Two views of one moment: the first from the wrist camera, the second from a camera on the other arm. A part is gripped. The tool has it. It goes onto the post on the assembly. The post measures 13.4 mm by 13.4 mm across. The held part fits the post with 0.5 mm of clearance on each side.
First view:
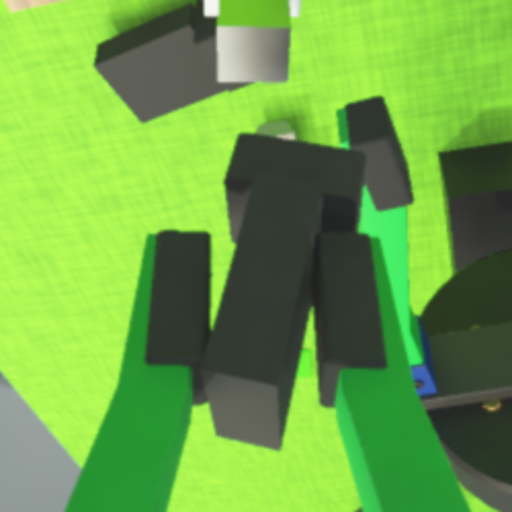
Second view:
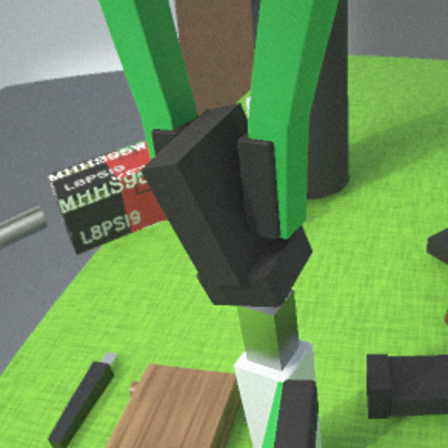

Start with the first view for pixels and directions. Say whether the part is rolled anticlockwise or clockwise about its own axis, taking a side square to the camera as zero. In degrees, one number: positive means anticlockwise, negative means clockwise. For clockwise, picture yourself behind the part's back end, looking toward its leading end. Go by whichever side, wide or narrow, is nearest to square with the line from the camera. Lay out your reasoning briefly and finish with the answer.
Across its leading end, its midline runs from (240, 166) to (364, 187)
Square to the camera, that would run from (240, 162) to (363, 192)
So it's rolled about 8° anticlockwise
So: 8
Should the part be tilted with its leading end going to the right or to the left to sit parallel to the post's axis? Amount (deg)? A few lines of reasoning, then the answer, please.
Leading end at (301, 177)
30 mm back along its center line: (264, 327)
If it were straight, that would be at (310, 319)
The difference has a component of 45.7 px to the left
At about 6.3 px/mm, that's 45.7 / 6.3 = 7.3 mm
Its back end leans asin(7.3 / 30) = 14° that way, so its leading end points to the right
So: 14° left
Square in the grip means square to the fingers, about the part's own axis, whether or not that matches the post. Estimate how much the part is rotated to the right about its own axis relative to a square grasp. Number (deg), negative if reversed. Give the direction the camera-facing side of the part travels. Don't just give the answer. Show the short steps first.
Across its leading end, its midline runs from (240, 166) to (364, 187)
Square in the fingers, that would run from (240, 164) to (363, 190)
So it's rolled about 4° to the left
So: -4
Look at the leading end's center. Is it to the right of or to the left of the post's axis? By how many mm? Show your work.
Leading end at (301, 177), post at (253, 55)
Gap along the axis ≈ 19.0 mm
Pushed straight on, it lands at (296, 105)
Its miss has a component of 41.3 px to the right
Scale that way ≈ 5.24 px/mm
Offset = 41.3 / 5.24 = 7.9 mm
So: 7.9 mm right
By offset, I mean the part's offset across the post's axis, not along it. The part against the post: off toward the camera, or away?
away
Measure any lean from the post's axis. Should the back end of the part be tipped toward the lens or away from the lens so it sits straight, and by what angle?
Toward the lens, 8°
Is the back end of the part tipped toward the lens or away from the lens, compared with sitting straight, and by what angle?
Away from the lens, 8°
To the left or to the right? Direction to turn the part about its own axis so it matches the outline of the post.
Right
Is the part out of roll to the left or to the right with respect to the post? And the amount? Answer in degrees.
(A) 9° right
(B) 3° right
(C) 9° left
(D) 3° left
D
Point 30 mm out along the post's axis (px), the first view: (255, 175)
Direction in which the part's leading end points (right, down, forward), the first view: [0.26, -0.77, 0.58]
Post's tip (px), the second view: (265, 297)
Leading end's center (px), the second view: (262, 277)
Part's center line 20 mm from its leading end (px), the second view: (233, 218)
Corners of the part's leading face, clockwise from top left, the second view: (247, 251), (315, 249), (281, 308), (210, 305)
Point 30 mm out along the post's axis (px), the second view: (254, 214)
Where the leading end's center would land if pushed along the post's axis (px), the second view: (270, 329)
